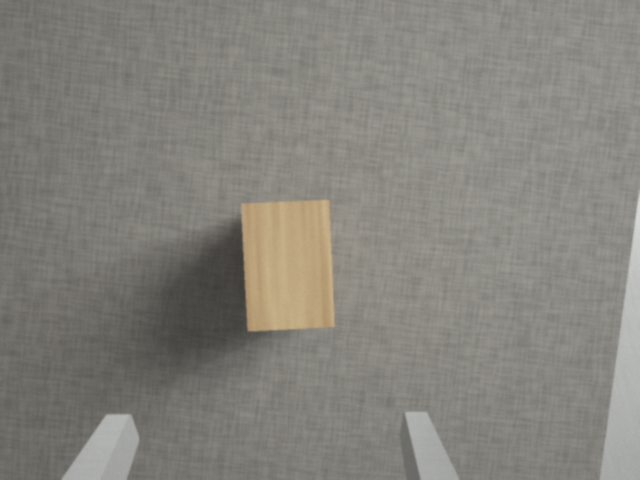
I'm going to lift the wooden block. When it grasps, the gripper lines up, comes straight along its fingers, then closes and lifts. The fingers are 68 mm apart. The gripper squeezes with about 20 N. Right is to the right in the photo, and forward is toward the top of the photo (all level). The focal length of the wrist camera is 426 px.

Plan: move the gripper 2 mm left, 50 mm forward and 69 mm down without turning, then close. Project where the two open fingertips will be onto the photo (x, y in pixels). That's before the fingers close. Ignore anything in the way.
[196, 225] and [362, 226]

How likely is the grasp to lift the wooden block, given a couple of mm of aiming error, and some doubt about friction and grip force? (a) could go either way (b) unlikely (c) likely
b

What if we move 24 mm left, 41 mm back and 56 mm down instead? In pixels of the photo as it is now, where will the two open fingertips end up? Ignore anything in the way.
[132, 460] and [307, 458]

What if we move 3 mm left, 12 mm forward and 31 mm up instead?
[48, 443] and [422, 439]
